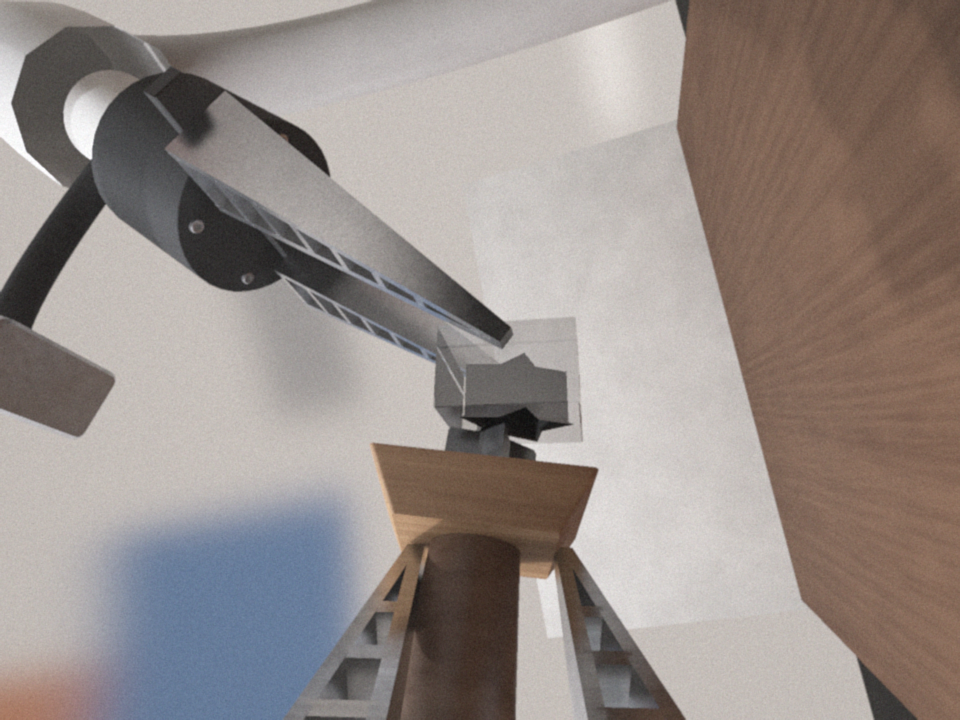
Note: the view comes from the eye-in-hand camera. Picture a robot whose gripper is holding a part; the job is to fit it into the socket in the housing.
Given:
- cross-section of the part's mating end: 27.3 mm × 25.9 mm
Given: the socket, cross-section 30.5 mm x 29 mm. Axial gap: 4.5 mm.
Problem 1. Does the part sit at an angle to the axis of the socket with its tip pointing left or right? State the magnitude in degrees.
5 deg right
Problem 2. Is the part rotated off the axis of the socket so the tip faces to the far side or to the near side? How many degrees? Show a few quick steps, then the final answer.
If it were straight, the part would be seen about 74° from end-on
It's seen about 60° from end-on
Its back end leans 74 - 60 = 14° to the near side, so its tip points to the far side
Answer: 14 deg to the far side
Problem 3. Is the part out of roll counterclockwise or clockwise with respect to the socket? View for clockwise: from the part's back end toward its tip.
Clockwise
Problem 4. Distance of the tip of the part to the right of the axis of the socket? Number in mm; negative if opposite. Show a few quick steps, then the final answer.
Tip at (488, 444), socket at (513, 426)
Gap along the axis ≈ 4.5 mm
Pushed straight in, it lands at (488, 430)
Its miss has a component of 25.0 px left
Scale that way ≈ 3.36 px/mm
Offset = 25.0 / 3.36 = 7.4 mm
Answer: -7.4
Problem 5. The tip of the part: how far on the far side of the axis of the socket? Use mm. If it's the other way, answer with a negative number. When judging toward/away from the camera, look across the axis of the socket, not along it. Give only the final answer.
3.9
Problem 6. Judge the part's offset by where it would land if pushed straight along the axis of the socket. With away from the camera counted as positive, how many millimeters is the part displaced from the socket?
3.9 mm
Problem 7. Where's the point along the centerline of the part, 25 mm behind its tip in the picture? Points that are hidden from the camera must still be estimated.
(478, 524)
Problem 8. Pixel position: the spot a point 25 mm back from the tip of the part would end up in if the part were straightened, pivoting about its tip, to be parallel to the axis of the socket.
(487, 531)
